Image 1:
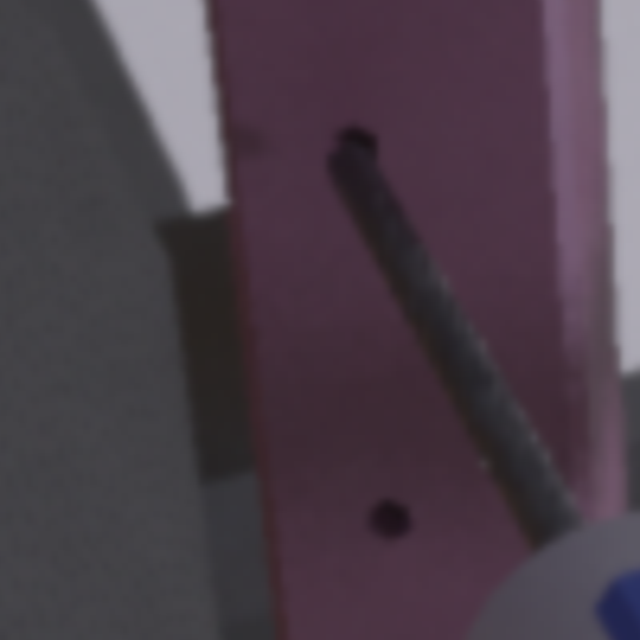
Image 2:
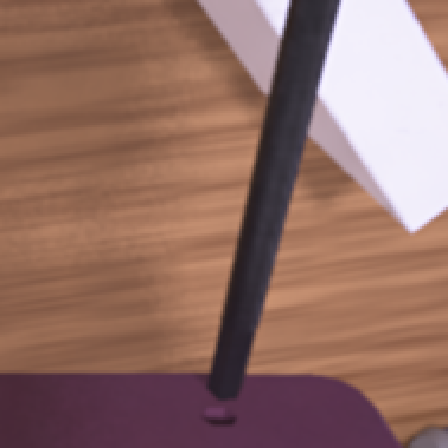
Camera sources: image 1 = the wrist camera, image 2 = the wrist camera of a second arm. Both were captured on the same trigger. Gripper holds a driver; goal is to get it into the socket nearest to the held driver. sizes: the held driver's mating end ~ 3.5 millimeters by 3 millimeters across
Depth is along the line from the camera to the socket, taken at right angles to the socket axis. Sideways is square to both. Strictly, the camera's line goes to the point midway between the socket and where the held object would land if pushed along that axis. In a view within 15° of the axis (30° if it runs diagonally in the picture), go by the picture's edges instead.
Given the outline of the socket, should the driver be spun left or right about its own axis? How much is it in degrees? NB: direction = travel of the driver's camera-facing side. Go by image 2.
Can't tell exactly from this view: probably between 18° left and 13° right. A closer look or another angle would help.

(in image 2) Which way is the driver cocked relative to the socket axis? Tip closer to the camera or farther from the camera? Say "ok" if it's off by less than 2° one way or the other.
Farther

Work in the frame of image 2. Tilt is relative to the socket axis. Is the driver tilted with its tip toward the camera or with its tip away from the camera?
It's tilted 20° with its tip away from the camera.

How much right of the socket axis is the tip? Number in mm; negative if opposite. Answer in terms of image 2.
0

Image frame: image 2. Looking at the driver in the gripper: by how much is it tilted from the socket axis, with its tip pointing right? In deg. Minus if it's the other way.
-3

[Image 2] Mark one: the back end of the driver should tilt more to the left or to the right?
left
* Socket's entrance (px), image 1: x=355, y=148
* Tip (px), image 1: x=348, y=162
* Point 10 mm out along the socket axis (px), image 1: x=333, y=199
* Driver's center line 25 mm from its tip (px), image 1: x=428, y=305
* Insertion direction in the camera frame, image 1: [0.00, -0.48, 0.88]
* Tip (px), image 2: x=223, y=389
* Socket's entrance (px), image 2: x=219, y=416
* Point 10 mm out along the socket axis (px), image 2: x=232, y=326
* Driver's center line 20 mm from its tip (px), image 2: x=259, y=238
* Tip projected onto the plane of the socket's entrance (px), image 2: x=220, y=416
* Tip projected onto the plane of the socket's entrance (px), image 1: x=354, y=147
